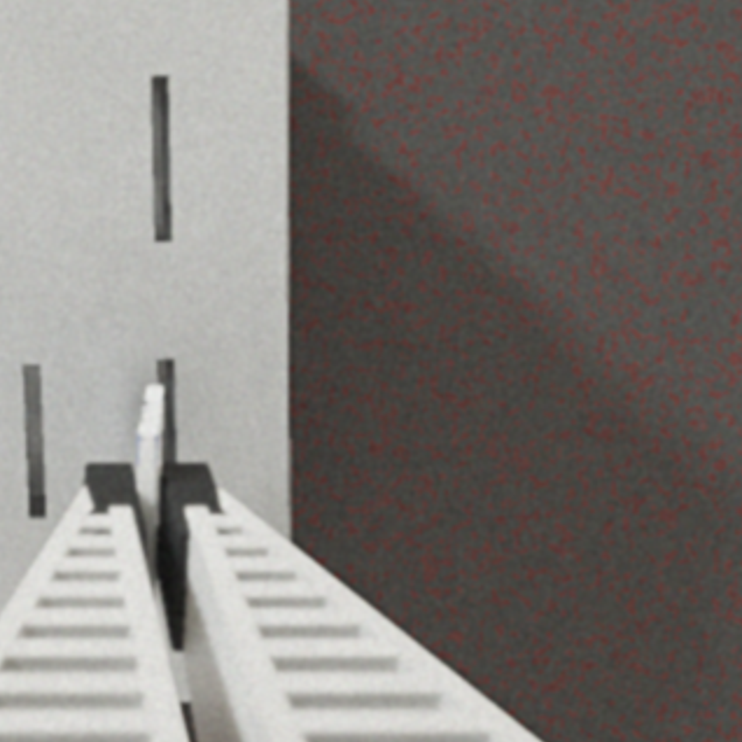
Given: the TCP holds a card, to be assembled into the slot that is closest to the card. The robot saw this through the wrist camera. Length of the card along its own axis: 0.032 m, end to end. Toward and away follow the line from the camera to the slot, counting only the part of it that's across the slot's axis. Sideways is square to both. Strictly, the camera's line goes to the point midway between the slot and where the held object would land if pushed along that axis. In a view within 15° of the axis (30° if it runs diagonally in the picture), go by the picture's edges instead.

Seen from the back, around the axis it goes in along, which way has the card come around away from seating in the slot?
Clockwise
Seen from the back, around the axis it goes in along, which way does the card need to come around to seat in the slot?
Counterclockwise
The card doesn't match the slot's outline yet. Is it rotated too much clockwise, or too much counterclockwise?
It's rotated too much clockwise.
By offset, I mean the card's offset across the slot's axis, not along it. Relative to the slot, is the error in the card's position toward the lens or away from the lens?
Away from the lens
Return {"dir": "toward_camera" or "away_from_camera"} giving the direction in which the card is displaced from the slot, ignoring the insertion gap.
{"dir": "away_from_camera"}
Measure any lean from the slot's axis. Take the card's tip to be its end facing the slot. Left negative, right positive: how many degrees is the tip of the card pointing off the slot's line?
6.7°
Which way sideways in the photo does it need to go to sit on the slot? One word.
right
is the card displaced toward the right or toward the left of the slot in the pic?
toward the left
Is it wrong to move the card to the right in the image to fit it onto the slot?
No
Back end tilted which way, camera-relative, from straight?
Toward the camera.
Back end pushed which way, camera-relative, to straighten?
Away from the camera.
